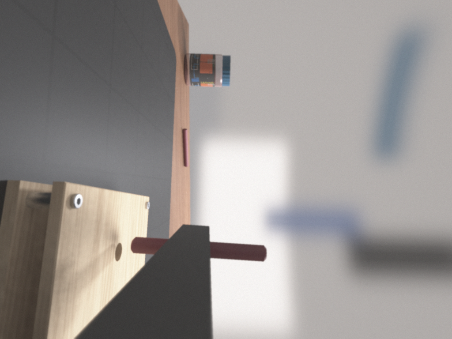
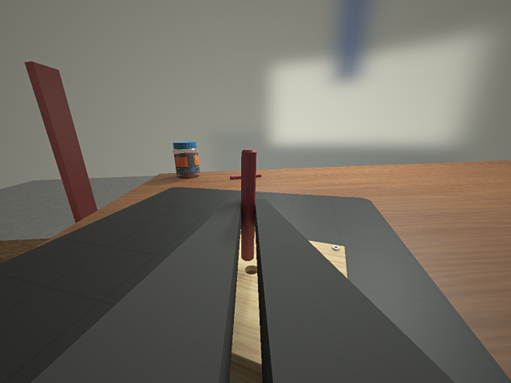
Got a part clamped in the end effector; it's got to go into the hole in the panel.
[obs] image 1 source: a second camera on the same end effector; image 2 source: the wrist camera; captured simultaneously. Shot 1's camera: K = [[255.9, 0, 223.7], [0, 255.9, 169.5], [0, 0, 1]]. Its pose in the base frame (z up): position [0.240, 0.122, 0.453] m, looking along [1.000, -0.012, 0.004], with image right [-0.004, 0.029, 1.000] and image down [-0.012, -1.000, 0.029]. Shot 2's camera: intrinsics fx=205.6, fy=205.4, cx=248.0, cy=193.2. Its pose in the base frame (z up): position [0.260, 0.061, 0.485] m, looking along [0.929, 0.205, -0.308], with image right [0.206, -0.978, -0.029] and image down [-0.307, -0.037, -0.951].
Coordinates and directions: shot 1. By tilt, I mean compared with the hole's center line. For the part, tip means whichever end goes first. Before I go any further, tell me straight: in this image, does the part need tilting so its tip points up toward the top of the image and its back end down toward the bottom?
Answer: No
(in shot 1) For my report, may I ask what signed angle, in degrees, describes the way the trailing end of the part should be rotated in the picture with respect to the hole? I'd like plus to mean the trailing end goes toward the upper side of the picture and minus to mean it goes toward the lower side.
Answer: +2°
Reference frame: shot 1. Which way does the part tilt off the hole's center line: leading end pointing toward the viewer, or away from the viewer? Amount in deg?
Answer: 1° toward
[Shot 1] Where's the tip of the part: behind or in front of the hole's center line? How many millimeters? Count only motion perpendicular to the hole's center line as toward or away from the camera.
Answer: 1 mm behind
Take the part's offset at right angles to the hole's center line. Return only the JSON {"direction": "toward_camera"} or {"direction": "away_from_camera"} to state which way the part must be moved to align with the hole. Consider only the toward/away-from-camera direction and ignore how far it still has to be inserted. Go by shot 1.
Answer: {"direction": "toward_camera"}
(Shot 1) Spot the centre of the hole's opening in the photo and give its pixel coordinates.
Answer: [118, 251]
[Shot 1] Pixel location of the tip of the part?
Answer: [132, 244]
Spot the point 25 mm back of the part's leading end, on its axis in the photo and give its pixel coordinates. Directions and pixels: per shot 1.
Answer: [186, 248]
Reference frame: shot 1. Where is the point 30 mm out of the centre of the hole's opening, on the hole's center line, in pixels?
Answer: [184, 253]
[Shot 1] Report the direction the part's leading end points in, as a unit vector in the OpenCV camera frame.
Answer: [-1.00, -0.07, -0.01]
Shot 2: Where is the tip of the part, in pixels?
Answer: [247, 258]
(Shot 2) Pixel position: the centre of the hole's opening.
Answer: [251, 269]
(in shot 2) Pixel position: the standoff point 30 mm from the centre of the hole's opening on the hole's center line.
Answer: [250, 221]
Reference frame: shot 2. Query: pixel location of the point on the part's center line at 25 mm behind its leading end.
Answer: [248, 219]
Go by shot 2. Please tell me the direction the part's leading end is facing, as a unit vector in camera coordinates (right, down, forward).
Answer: [-0.01, 0.95, 0.31]
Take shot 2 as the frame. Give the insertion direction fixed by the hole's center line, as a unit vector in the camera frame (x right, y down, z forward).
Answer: [0.03, 0.95, 0.31]
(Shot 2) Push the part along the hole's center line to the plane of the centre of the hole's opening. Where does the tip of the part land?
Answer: [247, 266]
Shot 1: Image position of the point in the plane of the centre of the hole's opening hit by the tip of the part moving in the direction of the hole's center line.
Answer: [120, 244]
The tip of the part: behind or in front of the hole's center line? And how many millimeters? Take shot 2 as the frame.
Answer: 3 mm behind
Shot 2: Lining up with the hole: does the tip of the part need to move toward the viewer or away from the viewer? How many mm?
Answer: 3 mm toward
